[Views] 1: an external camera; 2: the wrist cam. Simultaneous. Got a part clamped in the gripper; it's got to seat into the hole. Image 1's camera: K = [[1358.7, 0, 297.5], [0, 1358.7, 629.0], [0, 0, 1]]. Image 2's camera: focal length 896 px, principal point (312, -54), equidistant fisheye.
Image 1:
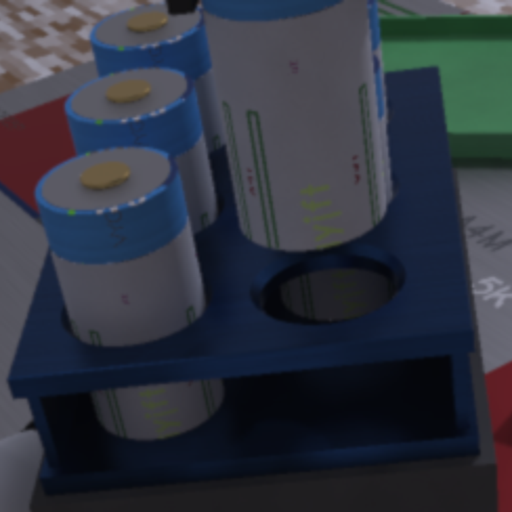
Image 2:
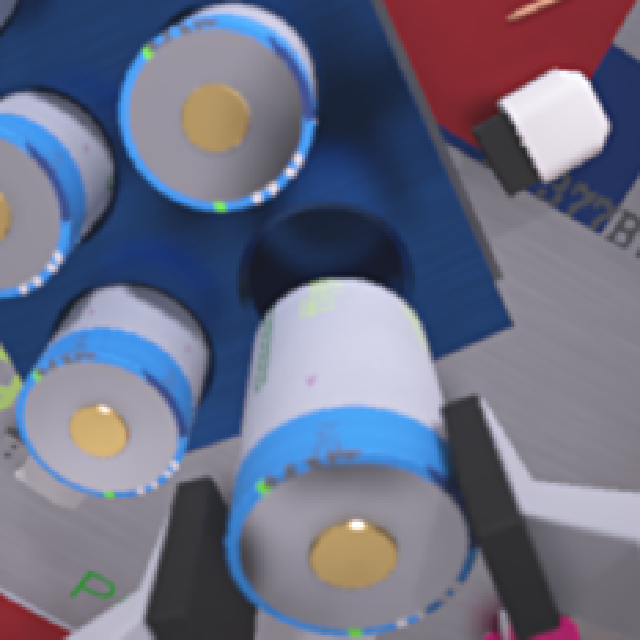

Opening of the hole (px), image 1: (327, 282)
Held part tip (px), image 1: (313, 214)
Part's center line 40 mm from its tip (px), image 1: (288, 33)
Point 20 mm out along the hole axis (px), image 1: (317, 204)
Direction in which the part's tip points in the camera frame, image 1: [0.13, 0.72, 0.69]
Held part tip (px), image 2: (340, 356)
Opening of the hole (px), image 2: (326, 284)
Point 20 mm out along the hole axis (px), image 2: (327, 322)
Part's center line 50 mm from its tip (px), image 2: (350, 506)
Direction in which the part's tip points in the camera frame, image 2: [0.00, 0.00, 1.00]
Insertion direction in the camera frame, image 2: [0.00, 0.00, 1.00]
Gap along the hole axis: 21.3 mm
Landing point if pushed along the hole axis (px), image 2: (337, 313)
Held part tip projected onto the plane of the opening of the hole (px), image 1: (324, 298)
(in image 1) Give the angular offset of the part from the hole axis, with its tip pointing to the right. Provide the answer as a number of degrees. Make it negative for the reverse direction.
0
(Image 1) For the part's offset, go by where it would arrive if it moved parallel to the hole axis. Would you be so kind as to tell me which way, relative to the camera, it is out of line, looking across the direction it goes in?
Toward the camera
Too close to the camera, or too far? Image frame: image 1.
Too close.
